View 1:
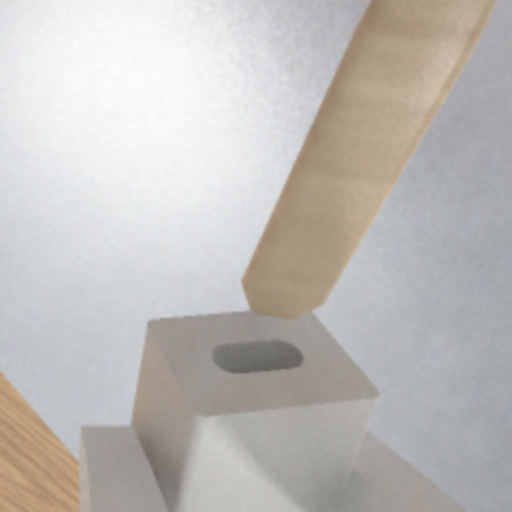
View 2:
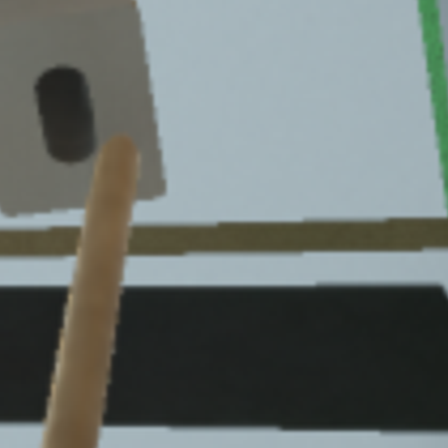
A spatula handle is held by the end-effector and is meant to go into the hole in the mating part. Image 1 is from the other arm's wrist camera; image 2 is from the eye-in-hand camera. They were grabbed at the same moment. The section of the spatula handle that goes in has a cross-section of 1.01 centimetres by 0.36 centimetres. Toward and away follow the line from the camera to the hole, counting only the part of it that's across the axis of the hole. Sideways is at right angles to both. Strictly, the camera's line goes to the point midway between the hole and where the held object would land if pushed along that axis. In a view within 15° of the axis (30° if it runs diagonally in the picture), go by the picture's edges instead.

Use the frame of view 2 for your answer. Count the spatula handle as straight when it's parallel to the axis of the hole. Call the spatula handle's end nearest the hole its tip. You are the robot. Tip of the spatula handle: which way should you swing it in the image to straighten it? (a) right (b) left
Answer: b
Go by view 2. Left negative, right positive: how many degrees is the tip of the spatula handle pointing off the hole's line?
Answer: 14°
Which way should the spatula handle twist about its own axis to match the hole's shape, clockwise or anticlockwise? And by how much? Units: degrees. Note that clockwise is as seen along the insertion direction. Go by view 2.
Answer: anticlockwise, 18°
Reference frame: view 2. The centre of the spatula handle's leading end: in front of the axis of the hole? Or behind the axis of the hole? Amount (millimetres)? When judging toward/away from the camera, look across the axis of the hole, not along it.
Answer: behind, 3.5 mm
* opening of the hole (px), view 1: [257, 356]
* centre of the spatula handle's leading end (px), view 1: [273, 309]
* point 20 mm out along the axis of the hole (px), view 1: [293, 217]
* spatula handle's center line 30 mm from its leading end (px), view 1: [369, 124]
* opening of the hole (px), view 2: [66, 115]
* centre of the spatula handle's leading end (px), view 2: [116, 158]
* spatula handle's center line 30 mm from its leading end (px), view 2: [81, 369]
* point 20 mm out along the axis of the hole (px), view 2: [97, 238]
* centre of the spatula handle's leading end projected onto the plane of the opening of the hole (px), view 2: [110, 137]
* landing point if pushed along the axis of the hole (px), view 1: [266, 333]
